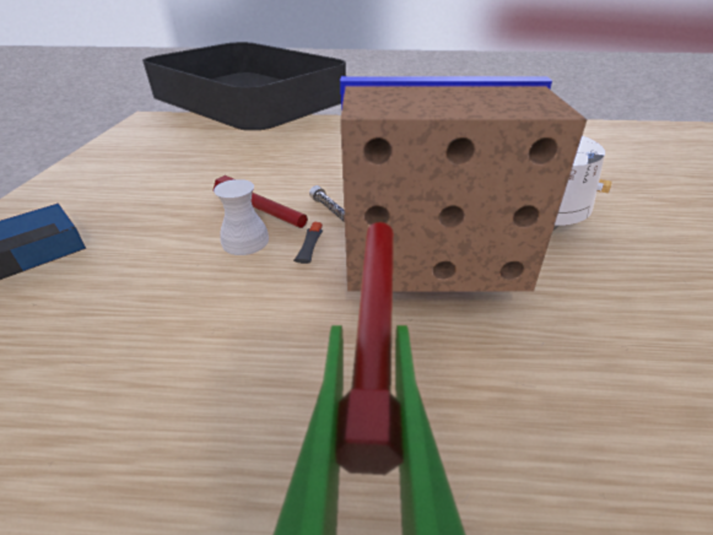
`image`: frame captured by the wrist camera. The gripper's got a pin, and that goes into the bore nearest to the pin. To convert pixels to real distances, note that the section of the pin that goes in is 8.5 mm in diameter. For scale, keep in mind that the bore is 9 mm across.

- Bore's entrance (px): [377, 217]
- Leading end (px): [380, 233]
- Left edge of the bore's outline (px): [364, 217]
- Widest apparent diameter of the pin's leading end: 27 px
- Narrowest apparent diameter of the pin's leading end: 22 px
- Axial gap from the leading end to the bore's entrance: 1.61 cm
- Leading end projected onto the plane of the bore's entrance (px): [379, 207]
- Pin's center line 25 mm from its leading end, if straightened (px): [382, 284]

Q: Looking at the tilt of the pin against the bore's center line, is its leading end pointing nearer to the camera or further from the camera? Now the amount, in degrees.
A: 3° nearer

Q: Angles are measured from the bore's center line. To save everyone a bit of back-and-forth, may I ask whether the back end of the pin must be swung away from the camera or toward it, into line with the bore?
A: Toward

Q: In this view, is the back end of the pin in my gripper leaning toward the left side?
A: Yes

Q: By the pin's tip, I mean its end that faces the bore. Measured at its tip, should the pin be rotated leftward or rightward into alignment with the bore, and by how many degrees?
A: Leftward, 3°

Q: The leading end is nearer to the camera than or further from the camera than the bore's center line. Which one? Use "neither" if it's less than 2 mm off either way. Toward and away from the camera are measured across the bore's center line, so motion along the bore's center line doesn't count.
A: Nearer
